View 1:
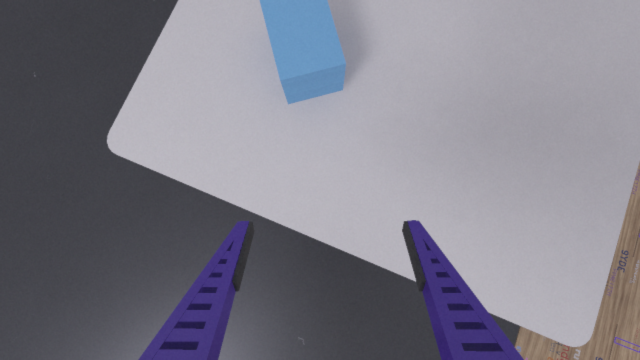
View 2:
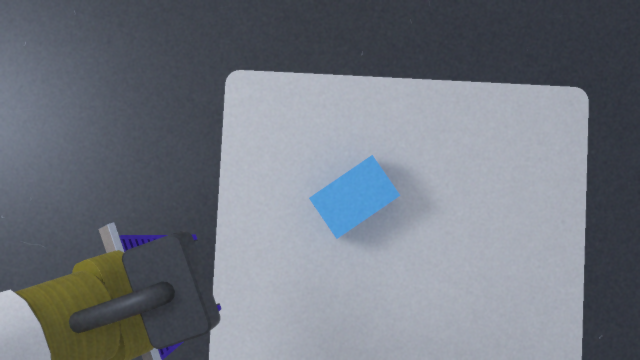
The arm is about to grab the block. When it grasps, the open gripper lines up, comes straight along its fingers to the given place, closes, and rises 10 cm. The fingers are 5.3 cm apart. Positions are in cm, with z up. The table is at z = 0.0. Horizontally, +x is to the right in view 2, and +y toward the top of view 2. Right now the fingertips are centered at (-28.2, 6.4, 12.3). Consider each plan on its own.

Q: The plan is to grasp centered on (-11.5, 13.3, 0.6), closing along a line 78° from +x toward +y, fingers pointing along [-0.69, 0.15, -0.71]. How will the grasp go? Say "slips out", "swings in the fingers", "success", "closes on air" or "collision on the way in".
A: slips out

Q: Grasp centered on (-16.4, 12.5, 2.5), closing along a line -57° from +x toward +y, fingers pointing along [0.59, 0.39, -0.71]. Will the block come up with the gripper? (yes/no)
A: yes

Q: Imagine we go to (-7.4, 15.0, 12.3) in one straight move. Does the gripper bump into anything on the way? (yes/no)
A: no

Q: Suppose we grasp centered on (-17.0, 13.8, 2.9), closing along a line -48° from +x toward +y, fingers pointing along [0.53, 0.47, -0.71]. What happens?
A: A finger hits the block on the way in.

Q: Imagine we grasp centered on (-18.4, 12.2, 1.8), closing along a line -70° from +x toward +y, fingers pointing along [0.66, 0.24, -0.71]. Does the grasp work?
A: No

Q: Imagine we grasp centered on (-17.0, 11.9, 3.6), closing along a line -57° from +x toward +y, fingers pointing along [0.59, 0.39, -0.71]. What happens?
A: It's held firmly, and lifts cleanly.
